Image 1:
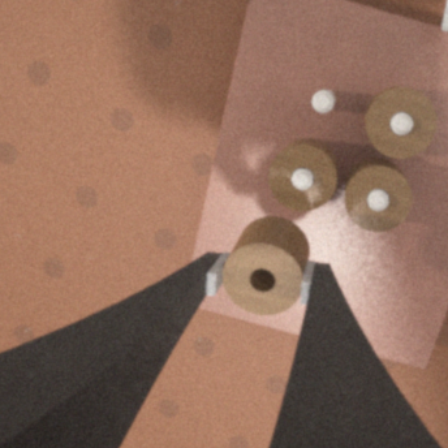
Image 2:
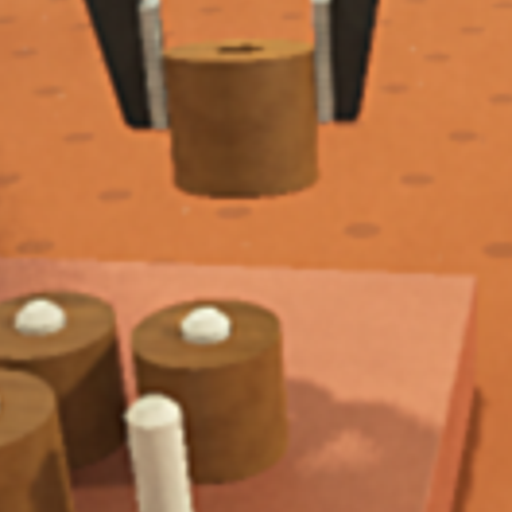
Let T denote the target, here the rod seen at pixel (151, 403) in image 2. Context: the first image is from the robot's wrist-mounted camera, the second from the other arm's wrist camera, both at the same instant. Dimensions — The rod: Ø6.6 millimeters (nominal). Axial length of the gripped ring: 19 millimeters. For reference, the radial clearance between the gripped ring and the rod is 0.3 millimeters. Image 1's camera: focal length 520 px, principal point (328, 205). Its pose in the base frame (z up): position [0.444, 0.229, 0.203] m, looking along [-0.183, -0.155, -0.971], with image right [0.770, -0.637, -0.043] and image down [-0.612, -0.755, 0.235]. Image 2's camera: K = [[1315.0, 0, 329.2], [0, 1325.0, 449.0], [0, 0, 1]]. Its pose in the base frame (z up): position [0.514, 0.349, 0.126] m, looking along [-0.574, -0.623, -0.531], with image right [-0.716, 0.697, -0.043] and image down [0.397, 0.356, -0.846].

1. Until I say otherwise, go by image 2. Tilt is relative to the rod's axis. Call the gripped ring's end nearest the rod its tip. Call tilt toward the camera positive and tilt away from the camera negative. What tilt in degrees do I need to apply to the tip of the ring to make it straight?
-7°

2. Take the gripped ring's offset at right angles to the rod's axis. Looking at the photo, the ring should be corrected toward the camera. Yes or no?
Yes

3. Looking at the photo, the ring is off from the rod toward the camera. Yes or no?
No

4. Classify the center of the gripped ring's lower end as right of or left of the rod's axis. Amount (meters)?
right, 0.016 m

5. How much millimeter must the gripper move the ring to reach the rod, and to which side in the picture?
16 mm to the left
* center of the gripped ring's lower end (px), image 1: (274, 249)
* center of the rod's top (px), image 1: (322, 101)
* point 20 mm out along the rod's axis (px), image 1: (318, 105)
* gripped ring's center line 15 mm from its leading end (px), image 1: (265, 273)
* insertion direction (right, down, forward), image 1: [0.04, -0.24, 0.97]
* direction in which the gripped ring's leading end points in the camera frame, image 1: [0.07, -0.36, 0.93]
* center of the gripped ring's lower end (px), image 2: (246, 182)
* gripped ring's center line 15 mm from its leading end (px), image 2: (240, 77)
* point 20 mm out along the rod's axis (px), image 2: (132, 254)
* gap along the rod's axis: 0.012 m
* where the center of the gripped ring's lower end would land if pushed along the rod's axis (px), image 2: (252, 257)
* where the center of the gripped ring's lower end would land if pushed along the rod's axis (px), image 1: (279, 237)
